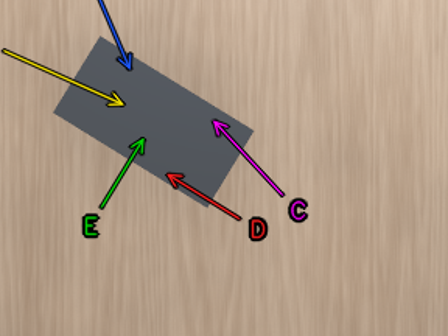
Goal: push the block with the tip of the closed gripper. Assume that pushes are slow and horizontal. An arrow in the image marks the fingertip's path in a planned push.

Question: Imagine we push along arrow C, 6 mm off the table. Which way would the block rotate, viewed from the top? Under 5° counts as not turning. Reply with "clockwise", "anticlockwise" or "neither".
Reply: anticlockwise
